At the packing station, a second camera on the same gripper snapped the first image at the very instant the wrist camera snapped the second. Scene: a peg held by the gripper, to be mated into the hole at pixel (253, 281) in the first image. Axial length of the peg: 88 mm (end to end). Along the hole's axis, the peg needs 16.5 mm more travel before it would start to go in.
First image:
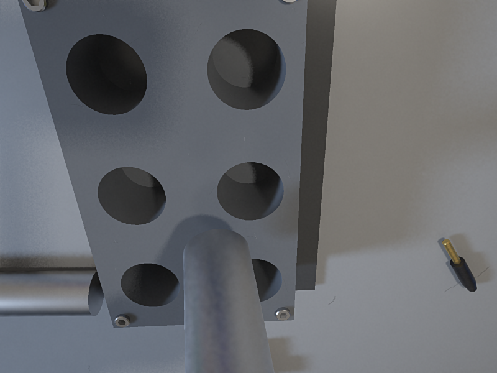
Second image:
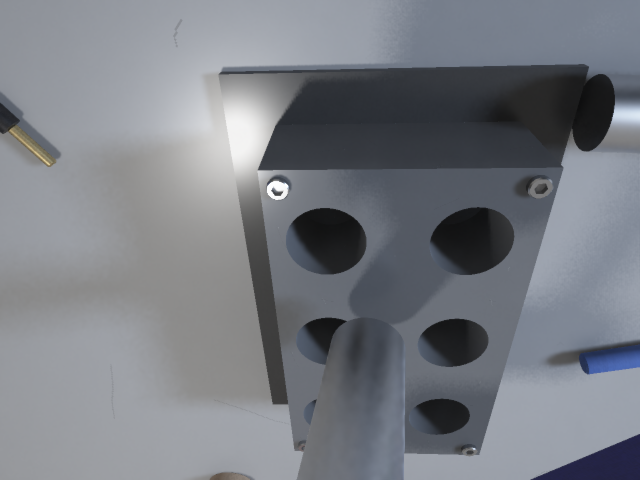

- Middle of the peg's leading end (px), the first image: [216, 253]
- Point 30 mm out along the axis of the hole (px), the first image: [256, 338]
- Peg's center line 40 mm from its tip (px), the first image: [228, 359]
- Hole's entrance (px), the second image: [326, 243]
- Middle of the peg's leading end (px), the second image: [367, 348]
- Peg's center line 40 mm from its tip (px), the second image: [353, 455]
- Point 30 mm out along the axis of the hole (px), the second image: [320, 308]
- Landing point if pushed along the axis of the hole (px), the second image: [366, 312]
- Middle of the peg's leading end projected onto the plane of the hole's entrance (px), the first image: [218, 226]
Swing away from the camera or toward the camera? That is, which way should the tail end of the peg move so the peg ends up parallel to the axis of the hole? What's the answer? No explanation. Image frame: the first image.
Toward
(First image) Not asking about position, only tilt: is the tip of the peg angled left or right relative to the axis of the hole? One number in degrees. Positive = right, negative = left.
-7
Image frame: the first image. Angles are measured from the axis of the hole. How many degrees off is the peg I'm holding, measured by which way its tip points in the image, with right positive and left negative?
-7°
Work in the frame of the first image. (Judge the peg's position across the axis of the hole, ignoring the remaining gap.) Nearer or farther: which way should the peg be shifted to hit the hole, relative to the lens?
Farther
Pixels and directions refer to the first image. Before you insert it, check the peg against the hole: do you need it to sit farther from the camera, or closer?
Farther
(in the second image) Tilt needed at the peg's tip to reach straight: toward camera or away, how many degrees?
Toward, 9°
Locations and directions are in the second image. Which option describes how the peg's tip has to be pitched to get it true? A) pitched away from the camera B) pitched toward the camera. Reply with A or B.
B
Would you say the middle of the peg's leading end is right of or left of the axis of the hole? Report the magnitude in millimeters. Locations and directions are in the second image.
Right, 13.7 mm
